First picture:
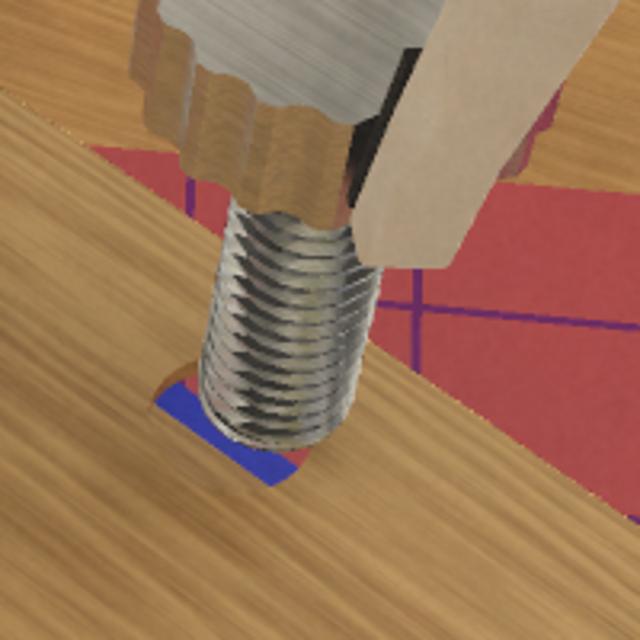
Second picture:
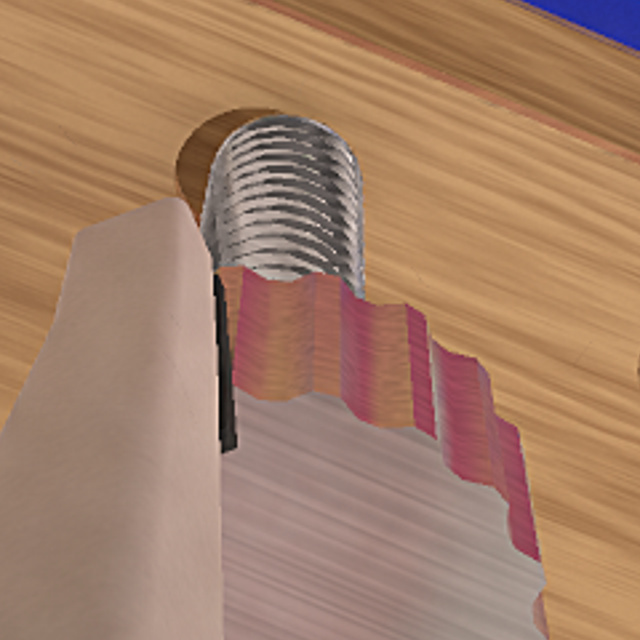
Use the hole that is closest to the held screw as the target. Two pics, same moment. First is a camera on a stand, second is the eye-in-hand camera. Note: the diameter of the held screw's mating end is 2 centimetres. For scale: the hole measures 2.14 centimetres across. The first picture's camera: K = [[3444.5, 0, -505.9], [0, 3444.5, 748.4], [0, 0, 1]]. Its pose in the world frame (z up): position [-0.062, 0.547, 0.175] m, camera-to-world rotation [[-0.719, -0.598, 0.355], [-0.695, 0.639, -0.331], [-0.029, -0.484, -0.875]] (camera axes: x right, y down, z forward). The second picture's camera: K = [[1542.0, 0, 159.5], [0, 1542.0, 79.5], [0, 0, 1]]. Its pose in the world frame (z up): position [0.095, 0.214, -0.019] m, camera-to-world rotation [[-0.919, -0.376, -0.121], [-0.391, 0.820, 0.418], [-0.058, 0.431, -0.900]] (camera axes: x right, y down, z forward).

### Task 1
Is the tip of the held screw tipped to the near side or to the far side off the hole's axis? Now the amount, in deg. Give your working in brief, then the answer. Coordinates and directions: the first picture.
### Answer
If it were straight, the held screw would be seen about 36° from end-on
It's seen about 38° from end-on
Its tail end leans 38 - 36 = 2° to the far side, so its tip points to the near side
Answer: 2 degrees to the near side
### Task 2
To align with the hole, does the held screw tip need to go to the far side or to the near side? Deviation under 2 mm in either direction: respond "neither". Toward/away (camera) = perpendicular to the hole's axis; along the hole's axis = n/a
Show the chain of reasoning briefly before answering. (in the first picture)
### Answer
The first picture: tip at (273, 394), hole at (231, 423)
The second picture: tip at (285, 178), hole at (254, 178)
Let g be the gap along the axis, d the offset away from the first picture's camera, and s the offset to the right in the first picture
s ≈ 4.1 mm
In the first picture it looks 4.9 mm out along the axis: 0.58 g + 0.81 d - 0.01 s = 4.9
In the second picture it looks -0.1 mm out along the axis: 0.49 g - 0.87 d - 0.01 s = -0.1
Solving: g = 4.7 mm, d = 2.7 mm
Answer: Near side
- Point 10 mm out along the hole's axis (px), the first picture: (243, 378)
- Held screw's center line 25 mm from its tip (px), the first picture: (299, 271)
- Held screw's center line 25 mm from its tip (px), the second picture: (278, 280)
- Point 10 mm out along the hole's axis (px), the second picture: (254, 217)
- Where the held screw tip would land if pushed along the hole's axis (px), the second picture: (285, 161)
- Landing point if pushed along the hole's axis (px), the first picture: (267, 414)
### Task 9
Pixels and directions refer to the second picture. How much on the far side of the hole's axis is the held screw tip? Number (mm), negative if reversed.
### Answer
-2.7
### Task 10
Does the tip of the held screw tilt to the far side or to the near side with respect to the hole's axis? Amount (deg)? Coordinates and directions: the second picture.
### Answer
1 degree to the far side
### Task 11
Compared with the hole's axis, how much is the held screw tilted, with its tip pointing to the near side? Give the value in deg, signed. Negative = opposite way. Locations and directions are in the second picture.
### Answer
-1
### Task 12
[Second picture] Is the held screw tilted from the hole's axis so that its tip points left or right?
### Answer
Right
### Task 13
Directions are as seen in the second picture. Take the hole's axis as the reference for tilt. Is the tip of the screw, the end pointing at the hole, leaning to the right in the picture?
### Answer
Yes
